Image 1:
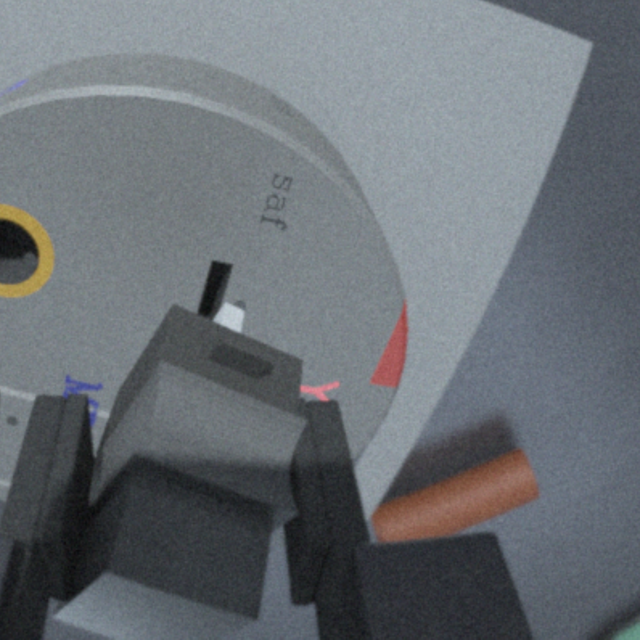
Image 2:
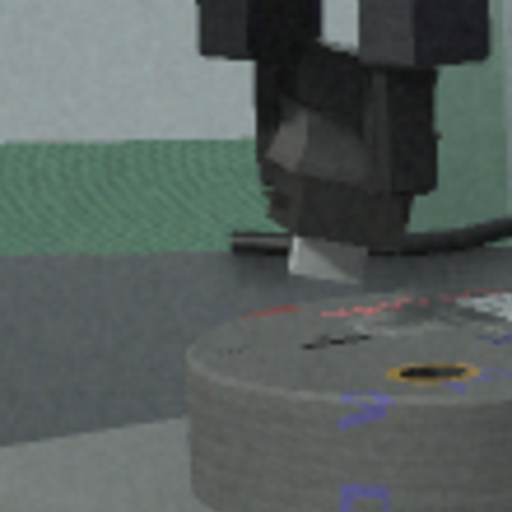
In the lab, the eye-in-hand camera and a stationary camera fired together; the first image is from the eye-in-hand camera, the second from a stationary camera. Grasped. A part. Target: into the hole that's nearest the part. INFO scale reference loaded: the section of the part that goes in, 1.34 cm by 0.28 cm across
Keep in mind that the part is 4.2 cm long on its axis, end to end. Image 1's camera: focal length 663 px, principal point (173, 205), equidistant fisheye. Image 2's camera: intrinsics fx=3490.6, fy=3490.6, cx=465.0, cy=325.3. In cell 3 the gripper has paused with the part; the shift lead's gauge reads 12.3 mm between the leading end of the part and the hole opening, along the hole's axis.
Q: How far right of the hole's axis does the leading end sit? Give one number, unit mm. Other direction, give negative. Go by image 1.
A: 1
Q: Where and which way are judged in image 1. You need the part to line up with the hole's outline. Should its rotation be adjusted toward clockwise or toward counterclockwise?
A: It should be adjusted toward counterclockwise.
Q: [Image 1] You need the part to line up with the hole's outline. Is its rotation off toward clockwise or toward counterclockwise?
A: It's off toward clockwise.
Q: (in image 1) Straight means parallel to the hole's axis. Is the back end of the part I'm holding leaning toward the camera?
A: No.
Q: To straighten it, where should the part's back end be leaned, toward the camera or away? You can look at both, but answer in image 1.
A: It should be leaned toward the camera.
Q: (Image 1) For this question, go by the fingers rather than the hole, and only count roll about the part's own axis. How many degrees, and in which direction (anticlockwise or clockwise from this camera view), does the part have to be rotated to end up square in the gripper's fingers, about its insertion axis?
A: 23°, anticlockwise
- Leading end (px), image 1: (214, 333)
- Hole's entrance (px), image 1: (211, 299)
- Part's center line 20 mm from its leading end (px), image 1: (187, 452)
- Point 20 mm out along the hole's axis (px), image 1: (209, 379)
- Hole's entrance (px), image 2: (336, 342)
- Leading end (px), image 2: (323, 277)
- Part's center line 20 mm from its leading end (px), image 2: (347, 171)
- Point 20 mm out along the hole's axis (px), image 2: (332, 234)
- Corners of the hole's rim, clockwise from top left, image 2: (298, 345), (365, 335), (374, 338), (308, 348)
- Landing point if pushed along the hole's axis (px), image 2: (326, 343)
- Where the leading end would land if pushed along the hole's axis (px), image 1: (215, 288)
